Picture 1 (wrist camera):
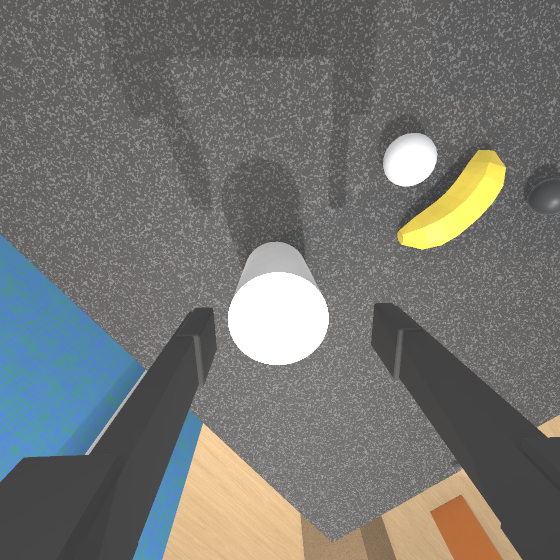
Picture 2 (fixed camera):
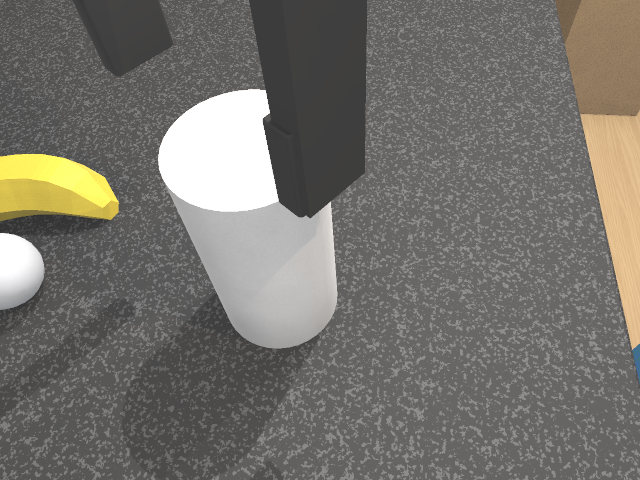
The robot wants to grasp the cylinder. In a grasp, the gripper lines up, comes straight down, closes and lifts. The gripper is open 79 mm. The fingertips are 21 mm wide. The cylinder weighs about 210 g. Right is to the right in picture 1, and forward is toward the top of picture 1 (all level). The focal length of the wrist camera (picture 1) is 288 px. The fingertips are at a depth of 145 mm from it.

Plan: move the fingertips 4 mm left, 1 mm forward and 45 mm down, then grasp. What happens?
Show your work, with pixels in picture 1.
Open fingertips: (222, 297) and (343, 294)
Their height above the table: 65 mm
Way in: clear.
The fingers overlap it by 35 mm from their tips.
Width at the pads: 53 mm
Once gripped, the pads press on it head-on.
Weight: about 210 g
Center of mass: (276, 290), 2 mm horizontally from the middle of where it's gripped
The pads can hold that.
Answer: It's held firmly, and lifts cleanly.
